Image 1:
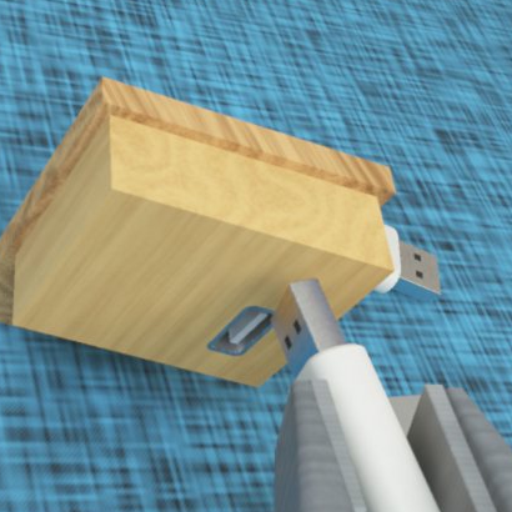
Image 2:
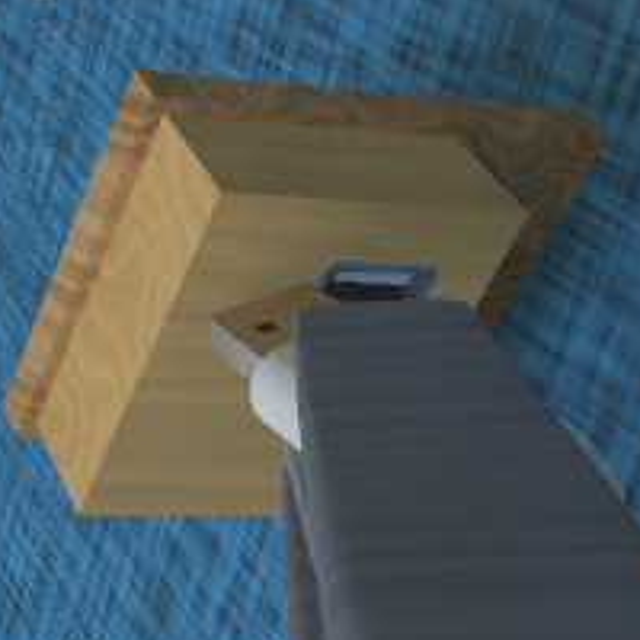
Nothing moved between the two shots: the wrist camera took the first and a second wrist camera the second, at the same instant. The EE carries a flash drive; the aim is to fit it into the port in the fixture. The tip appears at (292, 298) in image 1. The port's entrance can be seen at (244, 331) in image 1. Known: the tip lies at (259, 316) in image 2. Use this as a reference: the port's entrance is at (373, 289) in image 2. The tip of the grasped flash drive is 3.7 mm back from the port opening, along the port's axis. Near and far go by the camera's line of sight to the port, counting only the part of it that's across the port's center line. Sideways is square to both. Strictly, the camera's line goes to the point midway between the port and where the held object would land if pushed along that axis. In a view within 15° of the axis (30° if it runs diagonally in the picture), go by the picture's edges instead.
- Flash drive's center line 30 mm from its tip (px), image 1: (375, 490)
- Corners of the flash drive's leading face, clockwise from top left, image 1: (288, 282), (317, 276), (296, 313), (269, 319)
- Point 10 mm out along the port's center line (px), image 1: (250, 384)
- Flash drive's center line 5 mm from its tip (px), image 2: (287, 336)
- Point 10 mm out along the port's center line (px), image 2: (422, 351)
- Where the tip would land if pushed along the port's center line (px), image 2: (244, 293)
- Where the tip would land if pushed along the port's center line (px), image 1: (289, 278)
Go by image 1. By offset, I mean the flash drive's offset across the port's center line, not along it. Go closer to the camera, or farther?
Farther.
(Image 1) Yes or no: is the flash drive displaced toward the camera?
Yes
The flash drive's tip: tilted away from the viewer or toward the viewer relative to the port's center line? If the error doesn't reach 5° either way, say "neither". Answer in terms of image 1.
Toward
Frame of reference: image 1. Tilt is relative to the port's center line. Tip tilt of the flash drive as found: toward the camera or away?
As found, the tip is tilted 11° toward the camera.
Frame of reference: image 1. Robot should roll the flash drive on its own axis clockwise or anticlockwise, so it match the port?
clockwise
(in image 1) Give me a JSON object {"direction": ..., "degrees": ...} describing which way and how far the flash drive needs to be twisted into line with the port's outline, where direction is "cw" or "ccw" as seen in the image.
{"direction": "cw", "degrees": 20}
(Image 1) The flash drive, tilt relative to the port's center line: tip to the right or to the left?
Left
